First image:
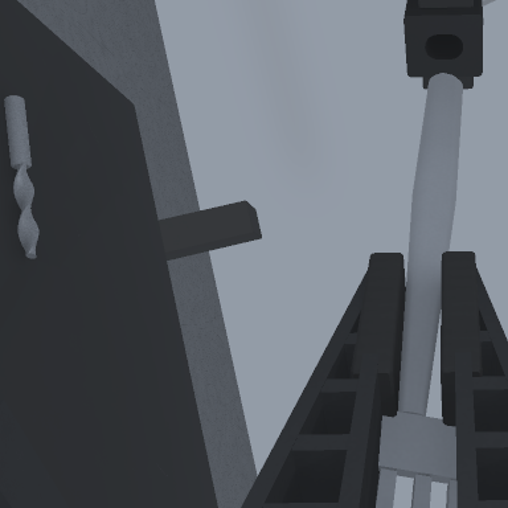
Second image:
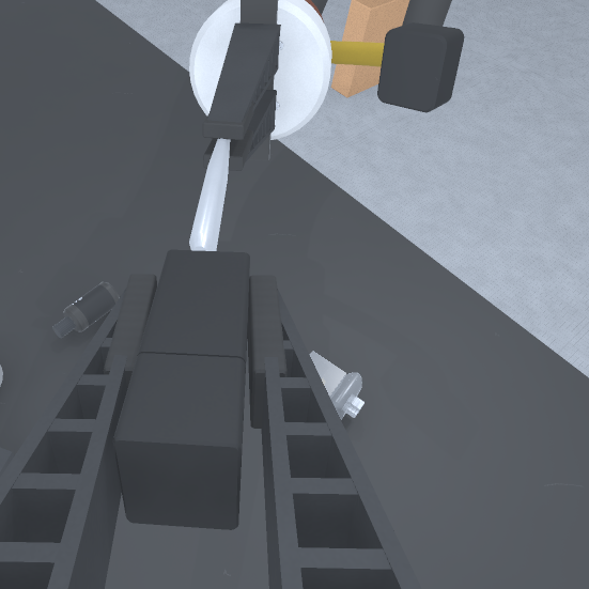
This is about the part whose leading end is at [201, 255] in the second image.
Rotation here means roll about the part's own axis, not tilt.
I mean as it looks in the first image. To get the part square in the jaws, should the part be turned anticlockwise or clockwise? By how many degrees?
Anticlockwise, 14.1 degrees
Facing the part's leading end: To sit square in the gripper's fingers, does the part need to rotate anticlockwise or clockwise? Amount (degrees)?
Clockwise, 14.1 degrees
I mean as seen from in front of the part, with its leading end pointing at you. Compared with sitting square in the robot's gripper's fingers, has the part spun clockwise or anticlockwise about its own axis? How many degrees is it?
Anticlockwise, 14.1 degrees
